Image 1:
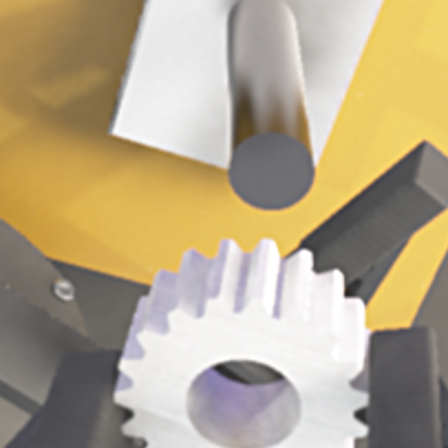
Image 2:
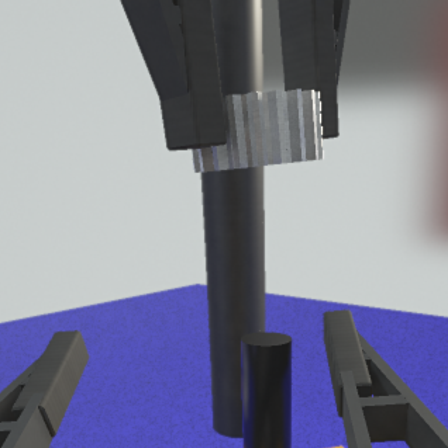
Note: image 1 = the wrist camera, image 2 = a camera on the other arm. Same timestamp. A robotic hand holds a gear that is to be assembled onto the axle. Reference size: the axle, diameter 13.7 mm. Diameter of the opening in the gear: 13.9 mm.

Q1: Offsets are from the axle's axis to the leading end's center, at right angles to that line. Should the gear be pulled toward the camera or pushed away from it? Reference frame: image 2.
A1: pushed
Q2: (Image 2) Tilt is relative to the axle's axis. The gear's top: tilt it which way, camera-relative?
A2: Away from the camera.
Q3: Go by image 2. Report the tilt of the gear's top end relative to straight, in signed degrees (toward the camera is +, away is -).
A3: +3°
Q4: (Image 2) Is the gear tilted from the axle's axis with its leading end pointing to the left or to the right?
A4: right
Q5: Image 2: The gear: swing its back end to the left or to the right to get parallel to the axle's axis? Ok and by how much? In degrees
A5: right, 5 degrees
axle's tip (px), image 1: (271, 172)
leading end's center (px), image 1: (252, 341)
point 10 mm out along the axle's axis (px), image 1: (274, 202)
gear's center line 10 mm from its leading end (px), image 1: (246, 386)
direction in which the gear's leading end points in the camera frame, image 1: [-0.01, -0.58, 0.82]
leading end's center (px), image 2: (258, 166)
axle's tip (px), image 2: (266, 338)
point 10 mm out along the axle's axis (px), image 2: (266, 301)
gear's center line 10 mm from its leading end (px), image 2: (254, 120)
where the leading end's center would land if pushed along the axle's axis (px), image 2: (260, 343)
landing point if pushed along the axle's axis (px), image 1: (247, 186)
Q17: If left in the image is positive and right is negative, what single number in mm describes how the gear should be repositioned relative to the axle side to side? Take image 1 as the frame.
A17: -4.0 mm
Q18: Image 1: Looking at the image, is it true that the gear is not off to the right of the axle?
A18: Yes
